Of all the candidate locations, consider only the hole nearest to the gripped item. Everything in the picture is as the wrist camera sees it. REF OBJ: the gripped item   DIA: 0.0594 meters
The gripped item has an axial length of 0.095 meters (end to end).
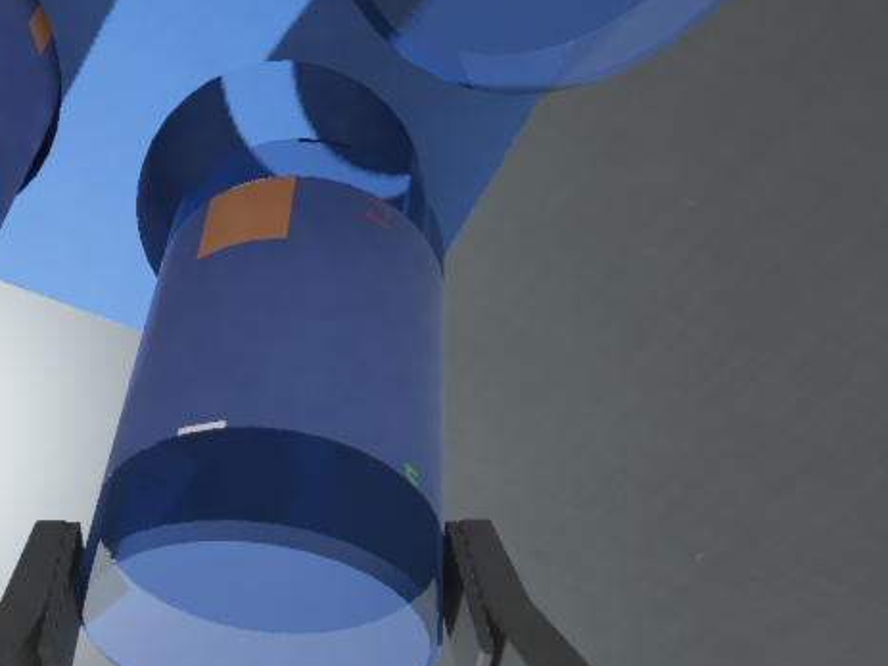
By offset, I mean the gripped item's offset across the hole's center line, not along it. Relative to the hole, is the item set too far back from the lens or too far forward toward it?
Too far back from the lens, 4.5 mm.

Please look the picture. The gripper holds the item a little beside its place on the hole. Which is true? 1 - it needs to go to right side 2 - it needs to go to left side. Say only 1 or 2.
2

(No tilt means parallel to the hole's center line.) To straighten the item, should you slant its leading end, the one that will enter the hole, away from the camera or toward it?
away

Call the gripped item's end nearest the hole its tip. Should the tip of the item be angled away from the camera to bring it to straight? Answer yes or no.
yes

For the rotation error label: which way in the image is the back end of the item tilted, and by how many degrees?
Left, 6.0°

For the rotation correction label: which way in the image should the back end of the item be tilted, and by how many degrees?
Right, 6.0°

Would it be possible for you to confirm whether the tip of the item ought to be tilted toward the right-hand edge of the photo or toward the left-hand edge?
It ought to be tilted toward the left-hand edge.
